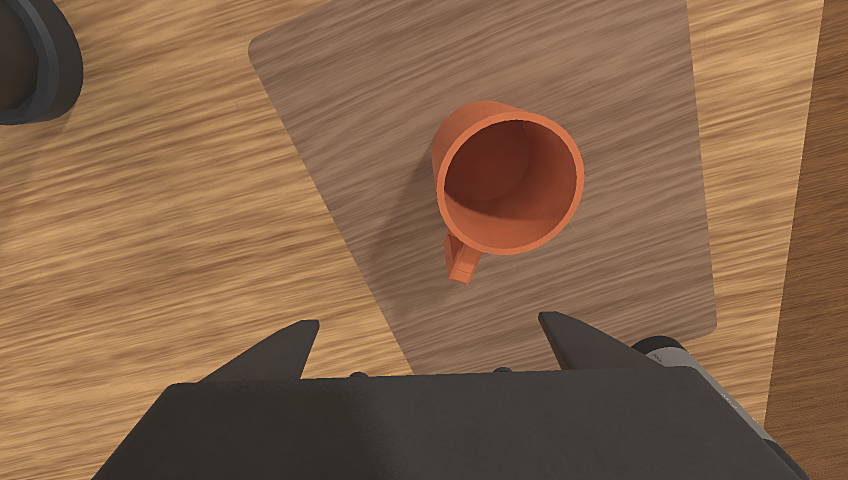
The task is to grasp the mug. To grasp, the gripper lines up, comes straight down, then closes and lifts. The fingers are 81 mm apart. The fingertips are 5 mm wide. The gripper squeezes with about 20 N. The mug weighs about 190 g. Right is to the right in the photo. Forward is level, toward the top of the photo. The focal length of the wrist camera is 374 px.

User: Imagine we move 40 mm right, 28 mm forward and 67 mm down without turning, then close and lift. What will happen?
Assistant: It's held firmly, and lifts cleanly.

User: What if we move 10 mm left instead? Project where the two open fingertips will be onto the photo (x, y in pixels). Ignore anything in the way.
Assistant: [292, 323] and [511, 316]

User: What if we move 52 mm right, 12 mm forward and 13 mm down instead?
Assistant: [458, 278] and [666, 271]

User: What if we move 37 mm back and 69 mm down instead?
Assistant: [355, 305] and [495, 300]

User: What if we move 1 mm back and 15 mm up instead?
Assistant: [308, 352] and [550, 344]

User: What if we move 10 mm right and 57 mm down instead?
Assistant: [366, 255] and [524, 250]

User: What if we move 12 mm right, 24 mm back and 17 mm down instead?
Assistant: [363, 344] and [548, 338]

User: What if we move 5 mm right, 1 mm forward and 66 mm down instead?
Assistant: [358, 247] and [511, 242]

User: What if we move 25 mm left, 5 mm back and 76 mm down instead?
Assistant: [308, 249] and [453, 244]
